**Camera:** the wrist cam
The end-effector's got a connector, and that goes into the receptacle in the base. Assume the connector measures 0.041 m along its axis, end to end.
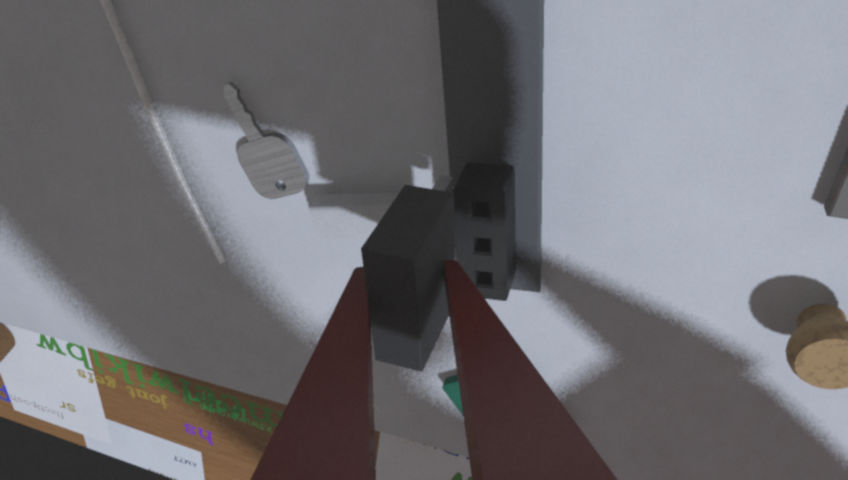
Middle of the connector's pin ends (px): (448, 217)
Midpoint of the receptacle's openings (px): (481, 246)
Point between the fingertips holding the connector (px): (406, 270)
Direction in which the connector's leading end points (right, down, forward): [0.35, -0.59, 0.73]
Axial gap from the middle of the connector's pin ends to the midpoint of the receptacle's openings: 1.1 mm
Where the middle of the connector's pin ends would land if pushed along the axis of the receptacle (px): (448, 215)
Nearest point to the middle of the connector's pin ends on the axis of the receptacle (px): (480, 248)
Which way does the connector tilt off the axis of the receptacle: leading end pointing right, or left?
Right
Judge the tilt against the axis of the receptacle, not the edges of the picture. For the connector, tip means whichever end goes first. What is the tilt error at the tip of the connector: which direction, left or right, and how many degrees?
Right, 2.3°
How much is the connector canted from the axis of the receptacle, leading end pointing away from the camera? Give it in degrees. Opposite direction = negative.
-4.4
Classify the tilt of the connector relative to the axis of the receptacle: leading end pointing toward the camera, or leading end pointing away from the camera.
Toward
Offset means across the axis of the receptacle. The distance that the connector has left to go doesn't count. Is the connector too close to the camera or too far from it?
Too close
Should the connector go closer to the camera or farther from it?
Farther
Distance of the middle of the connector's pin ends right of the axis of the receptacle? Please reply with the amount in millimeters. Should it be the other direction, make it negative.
-12.1
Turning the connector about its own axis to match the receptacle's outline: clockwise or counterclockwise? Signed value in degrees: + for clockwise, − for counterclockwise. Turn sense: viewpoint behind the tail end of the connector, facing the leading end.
-3.5
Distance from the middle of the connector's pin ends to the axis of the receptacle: 13.2 mm
